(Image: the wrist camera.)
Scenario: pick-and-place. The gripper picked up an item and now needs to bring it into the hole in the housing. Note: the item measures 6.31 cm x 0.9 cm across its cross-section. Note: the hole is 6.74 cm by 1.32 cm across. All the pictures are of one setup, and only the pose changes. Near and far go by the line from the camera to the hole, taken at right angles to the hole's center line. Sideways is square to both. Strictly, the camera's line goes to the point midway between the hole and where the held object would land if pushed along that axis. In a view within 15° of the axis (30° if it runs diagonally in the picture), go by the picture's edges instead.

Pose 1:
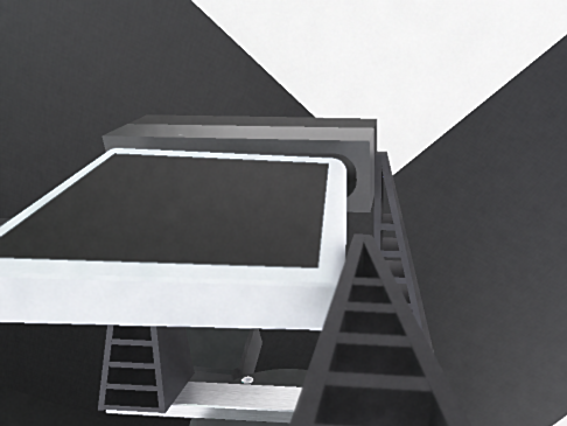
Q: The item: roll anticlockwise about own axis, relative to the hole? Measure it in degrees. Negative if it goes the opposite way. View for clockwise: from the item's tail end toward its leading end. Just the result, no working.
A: -4
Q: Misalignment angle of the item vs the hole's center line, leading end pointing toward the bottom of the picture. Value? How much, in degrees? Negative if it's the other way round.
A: 0
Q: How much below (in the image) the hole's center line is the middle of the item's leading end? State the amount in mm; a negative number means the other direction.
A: -3.6
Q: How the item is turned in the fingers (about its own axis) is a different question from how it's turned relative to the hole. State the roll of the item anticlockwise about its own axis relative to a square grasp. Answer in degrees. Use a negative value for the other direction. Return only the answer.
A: -2

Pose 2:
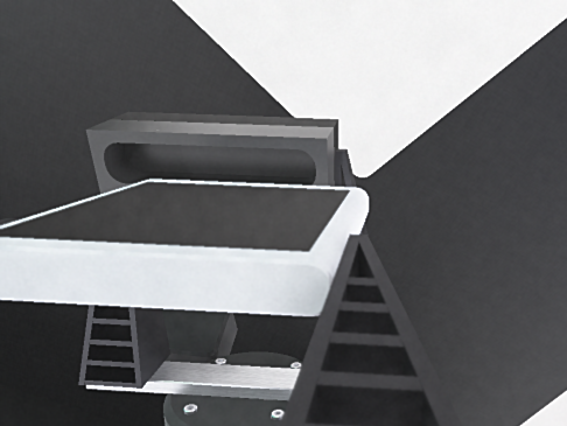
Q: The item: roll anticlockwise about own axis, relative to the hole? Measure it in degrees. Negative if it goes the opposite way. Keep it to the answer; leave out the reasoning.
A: 0
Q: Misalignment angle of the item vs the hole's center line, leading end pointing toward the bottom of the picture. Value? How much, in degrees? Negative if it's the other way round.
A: 9
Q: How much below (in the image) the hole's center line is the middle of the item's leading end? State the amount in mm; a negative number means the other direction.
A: 1.8
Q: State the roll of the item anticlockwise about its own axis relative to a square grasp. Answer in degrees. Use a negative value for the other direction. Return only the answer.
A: 0

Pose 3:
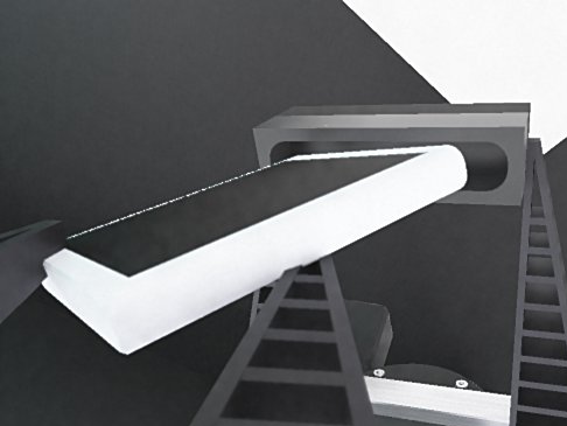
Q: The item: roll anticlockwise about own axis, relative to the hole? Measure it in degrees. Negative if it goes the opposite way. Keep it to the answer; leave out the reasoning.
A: 12
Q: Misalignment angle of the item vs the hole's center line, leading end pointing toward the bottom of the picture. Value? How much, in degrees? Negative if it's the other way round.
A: -5
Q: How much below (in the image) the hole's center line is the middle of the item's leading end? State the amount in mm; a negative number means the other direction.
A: -5.1
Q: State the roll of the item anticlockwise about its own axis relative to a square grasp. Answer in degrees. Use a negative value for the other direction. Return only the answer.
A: 21

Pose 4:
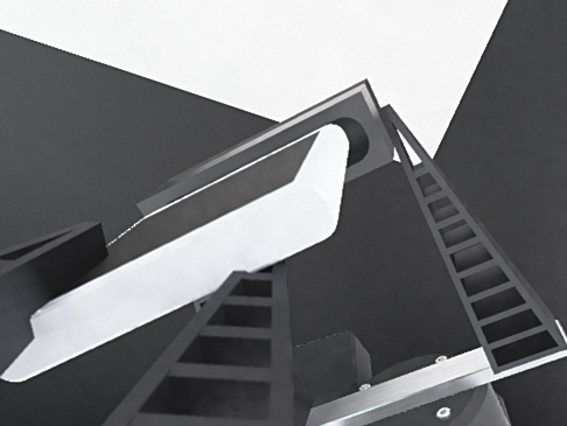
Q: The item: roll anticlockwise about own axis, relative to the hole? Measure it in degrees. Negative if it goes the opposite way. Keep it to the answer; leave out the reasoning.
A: 0
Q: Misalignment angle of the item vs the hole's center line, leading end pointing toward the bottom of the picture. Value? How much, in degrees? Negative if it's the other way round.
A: 4
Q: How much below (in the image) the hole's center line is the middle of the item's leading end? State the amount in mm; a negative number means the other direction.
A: -1.6
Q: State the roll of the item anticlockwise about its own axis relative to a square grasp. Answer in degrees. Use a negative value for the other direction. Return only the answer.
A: 27

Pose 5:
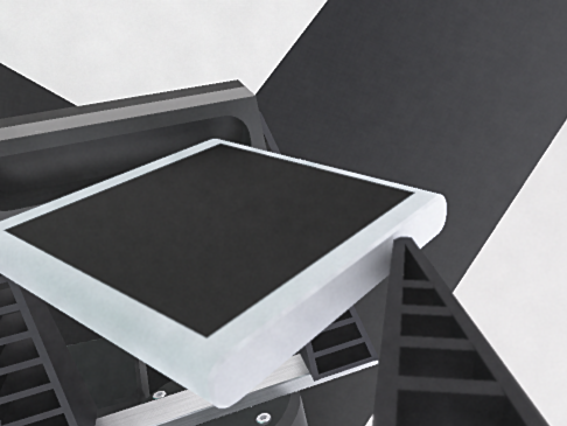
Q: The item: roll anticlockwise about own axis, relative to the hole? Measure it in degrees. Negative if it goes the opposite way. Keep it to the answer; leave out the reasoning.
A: -1
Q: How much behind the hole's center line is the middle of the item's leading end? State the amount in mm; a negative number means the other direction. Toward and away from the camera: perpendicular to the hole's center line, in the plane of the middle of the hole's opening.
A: 2.9
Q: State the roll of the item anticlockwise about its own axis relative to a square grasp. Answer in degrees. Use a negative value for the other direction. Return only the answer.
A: 6

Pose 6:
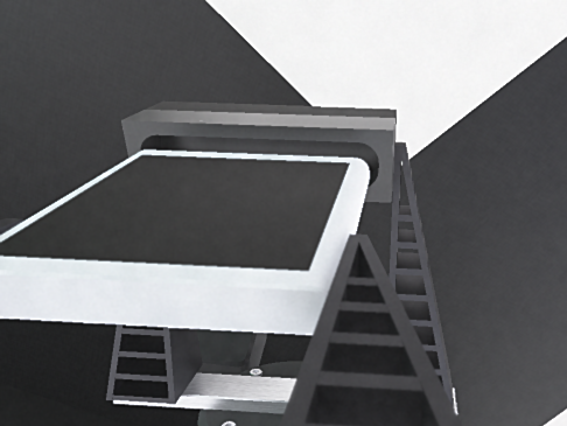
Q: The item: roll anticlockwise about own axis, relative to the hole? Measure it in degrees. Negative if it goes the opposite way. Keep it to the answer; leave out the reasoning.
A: 0
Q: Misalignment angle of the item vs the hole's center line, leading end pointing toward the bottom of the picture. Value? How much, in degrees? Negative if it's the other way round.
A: 0
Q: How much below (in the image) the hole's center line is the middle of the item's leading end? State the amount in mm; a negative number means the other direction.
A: 0.0
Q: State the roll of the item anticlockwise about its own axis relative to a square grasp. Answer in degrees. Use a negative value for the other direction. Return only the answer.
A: 0

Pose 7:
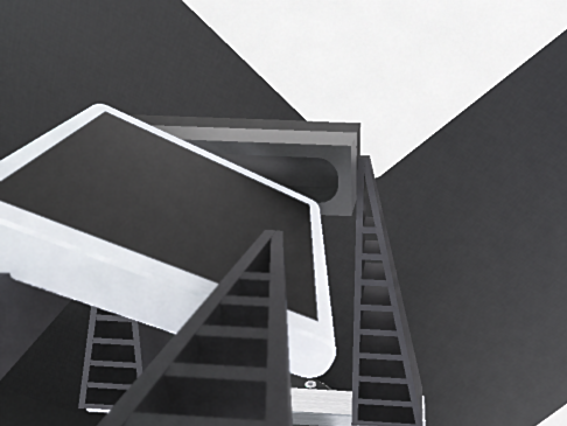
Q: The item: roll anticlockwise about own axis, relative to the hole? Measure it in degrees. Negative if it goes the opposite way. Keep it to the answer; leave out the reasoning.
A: -28
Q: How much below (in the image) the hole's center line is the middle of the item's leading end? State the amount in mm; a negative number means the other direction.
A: -4.3
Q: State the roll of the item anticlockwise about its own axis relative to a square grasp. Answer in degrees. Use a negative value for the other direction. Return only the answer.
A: -28

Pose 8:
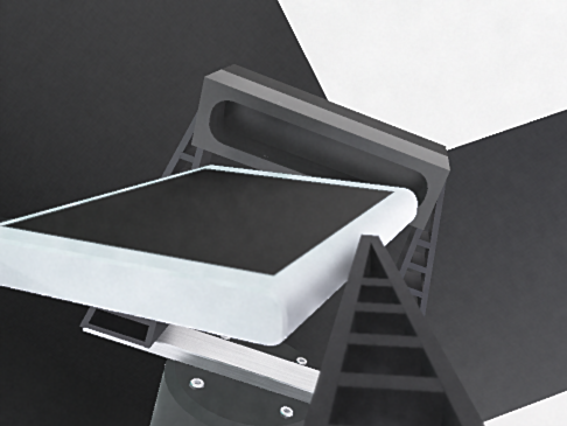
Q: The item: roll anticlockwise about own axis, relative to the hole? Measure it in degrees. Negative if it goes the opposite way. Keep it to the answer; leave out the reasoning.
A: 19
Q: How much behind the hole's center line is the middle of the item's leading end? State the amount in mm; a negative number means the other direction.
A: 4.0
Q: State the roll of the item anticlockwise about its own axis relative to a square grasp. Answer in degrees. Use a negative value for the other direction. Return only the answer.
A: -1
